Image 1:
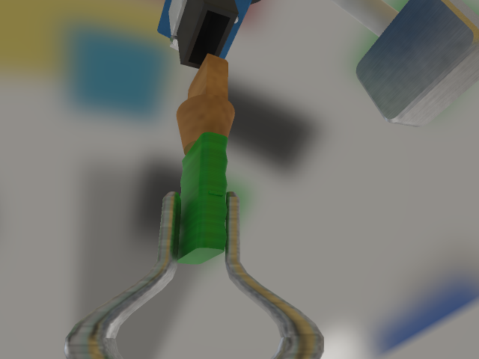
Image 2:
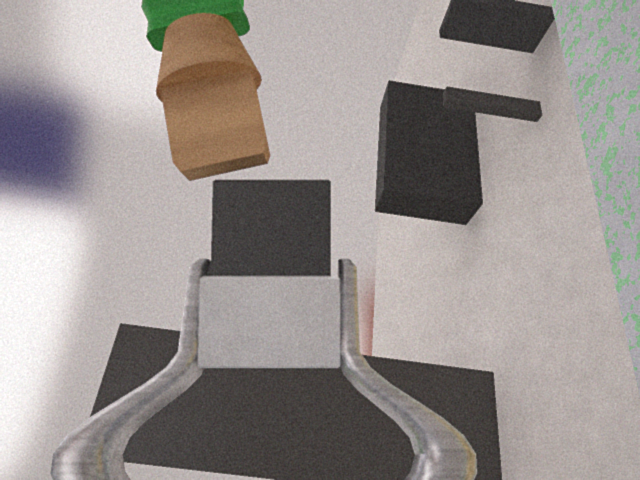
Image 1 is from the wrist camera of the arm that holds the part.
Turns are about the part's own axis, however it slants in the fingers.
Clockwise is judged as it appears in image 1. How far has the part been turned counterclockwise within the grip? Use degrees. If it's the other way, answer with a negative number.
-26
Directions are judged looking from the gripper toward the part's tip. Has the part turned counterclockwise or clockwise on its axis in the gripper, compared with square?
clockwise
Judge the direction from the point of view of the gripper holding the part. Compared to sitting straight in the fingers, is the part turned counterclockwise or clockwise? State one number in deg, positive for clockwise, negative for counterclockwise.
26
